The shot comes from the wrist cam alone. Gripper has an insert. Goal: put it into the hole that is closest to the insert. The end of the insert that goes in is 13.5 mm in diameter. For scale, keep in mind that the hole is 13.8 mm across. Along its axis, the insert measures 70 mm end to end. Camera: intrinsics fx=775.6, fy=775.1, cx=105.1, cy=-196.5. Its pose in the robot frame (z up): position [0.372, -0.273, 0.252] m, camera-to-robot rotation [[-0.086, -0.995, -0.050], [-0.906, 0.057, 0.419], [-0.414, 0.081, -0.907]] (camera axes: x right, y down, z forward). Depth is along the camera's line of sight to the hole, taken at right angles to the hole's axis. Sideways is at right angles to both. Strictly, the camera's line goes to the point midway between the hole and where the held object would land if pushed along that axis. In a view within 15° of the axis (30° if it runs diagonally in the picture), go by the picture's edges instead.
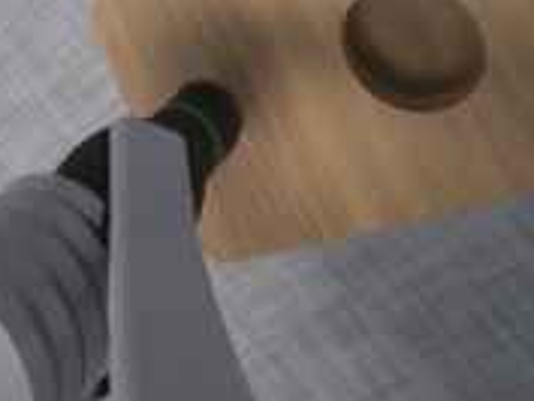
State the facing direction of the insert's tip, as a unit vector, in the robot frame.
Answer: [-0.05, -0.09, -0.99]
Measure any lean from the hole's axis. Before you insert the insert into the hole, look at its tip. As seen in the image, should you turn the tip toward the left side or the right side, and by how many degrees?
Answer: The left side, 6 degrees
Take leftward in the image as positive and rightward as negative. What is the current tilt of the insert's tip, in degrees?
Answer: -6°
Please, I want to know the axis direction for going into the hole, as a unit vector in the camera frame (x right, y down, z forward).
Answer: [0.41, -0.08, 0.91]
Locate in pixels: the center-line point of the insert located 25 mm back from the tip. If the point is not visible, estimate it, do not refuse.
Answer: (144, 182)
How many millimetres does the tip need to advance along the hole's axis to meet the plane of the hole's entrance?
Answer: 8 mm
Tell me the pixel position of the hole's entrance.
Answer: (207, 114)
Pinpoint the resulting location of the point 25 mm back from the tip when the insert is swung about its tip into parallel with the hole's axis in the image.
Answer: (158, 193)
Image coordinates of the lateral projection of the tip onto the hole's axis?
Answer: (195, 132)
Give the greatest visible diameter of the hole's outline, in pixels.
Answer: 75
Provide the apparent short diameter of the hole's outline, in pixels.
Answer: 61
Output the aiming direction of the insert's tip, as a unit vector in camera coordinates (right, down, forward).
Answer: [0.50, -0.04, 0.87]
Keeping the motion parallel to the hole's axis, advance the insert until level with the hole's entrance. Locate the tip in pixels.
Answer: (218, 102)
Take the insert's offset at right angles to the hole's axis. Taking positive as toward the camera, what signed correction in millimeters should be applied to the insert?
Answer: -3 mm
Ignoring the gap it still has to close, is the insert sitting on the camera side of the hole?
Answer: Yes
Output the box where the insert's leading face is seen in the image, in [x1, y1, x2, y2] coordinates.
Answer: [174, 85, 239, 155]
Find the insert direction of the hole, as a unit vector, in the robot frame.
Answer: [0.00, 0.00, -1.00]
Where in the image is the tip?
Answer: (206, 120)
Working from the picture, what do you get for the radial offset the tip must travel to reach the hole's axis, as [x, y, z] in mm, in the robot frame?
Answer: [-2.6, 2.3, 0.0]
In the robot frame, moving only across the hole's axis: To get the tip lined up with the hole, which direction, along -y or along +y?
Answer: +y
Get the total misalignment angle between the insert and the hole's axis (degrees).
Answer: 6
